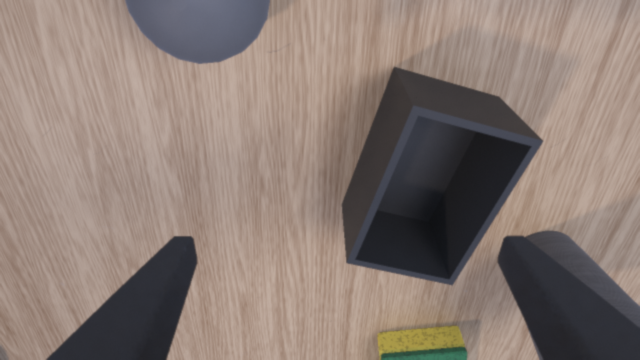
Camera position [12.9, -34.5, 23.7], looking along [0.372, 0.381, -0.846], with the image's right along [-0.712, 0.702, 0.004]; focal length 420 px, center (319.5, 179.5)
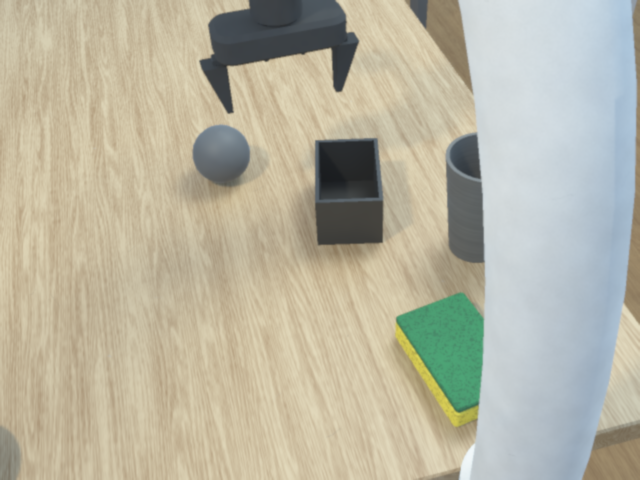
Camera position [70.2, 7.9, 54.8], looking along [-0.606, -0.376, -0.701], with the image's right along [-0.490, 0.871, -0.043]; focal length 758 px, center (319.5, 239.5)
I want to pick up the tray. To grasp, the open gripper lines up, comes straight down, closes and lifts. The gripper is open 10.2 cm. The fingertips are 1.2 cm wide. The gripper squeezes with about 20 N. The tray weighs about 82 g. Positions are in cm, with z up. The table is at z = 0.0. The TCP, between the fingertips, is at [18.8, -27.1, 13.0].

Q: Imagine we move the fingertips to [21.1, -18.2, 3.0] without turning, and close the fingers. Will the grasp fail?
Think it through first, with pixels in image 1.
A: Open fingertips: [327, 237] and [486, 237]
Their height above the table: 3.0 cm
Way in: clear.
The fingers overlap it by 2.9 cm from their tips.
Width at the pads: 6.8 cm
Once gripped, the pads press on it about 5° from head-on.
Weight: about 82 g
Center of mass: [422, 174], 4.6 cm horizontally from the middle of where it's gripped
The pads can hold that.
Answer: No.
